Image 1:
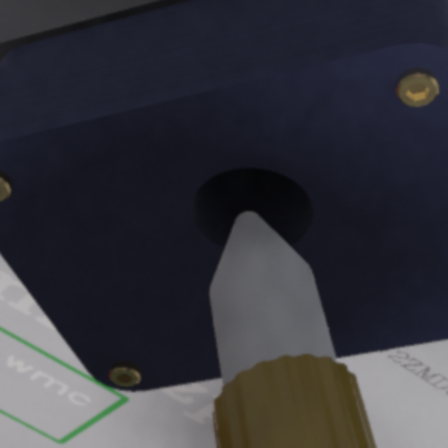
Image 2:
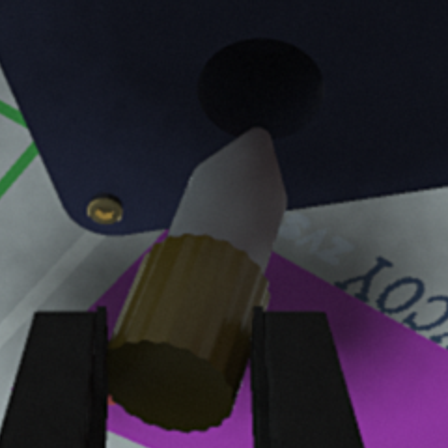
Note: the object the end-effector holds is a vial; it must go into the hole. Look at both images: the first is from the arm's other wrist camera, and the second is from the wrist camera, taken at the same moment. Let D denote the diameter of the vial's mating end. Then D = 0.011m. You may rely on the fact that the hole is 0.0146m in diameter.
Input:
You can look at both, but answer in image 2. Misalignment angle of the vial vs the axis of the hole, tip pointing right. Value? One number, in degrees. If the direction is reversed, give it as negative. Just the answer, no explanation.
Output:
+11.8

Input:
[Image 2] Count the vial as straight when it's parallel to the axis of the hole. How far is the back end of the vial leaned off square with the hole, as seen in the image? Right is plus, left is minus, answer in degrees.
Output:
-11.8°

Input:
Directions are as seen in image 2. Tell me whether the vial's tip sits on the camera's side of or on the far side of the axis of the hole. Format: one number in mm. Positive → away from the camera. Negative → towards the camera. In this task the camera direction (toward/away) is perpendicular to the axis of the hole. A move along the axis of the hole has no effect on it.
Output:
+3.1

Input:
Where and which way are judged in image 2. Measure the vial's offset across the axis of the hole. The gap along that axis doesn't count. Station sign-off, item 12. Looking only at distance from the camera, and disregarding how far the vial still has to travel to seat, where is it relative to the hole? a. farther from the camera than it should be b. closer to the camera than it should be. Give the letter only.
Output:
a
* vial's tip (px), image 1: (247, 220)
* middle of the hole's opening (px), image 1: (252, 212)
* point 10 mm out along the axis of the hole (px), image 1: (247, 278)
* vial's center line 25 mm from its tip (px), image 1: (288, 414)
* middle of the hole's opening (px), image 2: (260, 91)
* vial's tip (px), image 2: (259, 137)
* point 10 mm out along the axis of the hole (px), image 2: (257, 149)
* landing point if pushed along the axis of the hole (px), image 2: (260, 113)
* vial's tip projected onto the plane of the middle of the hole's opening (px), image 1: (249, 193)
